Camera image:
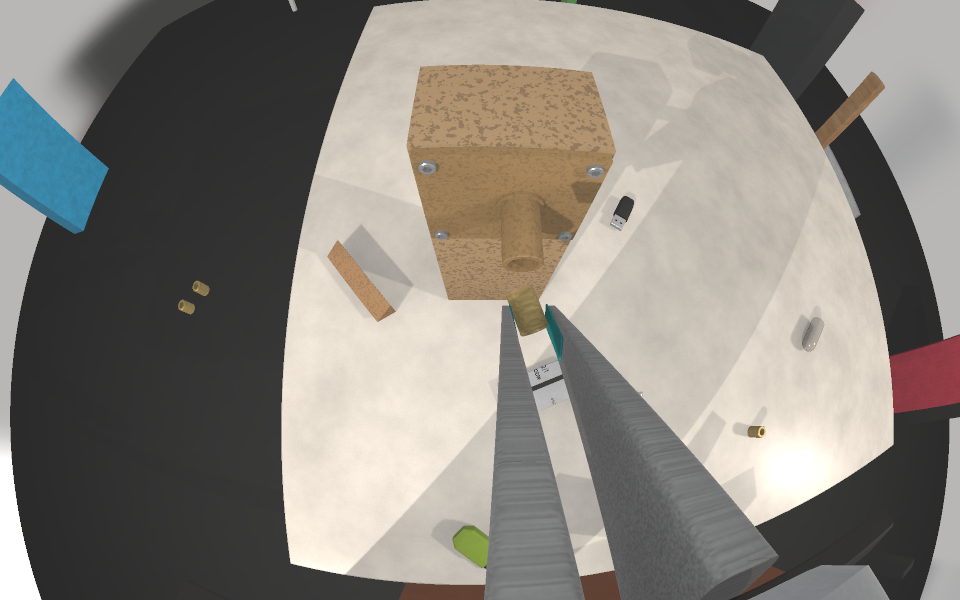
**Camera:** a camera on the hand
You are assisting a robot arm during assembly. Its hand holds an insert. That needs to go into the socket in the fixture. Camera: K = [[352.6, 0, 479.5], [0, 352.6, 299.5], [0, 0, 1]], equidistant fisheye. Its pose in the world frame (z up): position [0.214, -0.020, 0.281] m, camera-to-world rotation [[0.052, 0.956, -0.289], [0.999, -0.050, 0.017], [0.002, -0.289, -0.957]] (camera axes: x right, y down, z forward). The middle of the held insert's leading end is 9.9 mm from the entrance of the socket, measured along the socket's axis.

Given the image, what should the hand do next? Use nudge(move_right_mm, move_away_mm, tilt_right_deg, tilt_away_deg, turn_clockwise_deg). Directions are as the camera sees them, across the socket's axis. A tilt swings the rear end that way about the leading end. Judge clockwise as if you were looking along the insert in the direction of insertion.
nudge(1.7, -3.9, -19, -4, 0)
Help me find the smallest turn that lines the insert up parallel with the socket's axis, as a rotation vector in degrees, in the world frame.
[0, -1, -19]
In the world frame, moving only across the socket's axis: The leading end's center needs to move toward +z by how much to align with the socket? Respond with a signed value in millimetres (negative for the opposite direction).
4.1
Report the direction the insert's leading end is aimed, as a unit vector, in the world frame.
[-0.96, -0.27, 0.02]
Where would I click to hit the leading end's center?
(519,292)
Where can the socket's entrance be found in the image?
(523,264)
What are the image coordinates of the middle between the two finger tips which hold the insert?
(527,313)
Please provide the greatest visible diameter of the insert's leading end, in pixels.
29 px
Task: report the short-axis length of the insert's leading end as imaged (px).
7 px
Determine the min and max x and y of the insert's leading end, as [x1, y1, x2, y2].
[506, 285, 533, 298]
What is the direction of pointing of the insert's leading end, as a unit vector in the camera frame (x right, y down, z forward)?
[-0.32, -0.91, 0.25]
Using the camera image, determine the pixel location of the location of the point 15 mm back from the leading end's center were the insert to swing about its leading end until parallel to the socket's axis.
(521,329)
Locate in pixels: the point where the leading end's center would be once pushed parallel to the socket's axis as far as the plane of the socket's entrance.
(519,268)
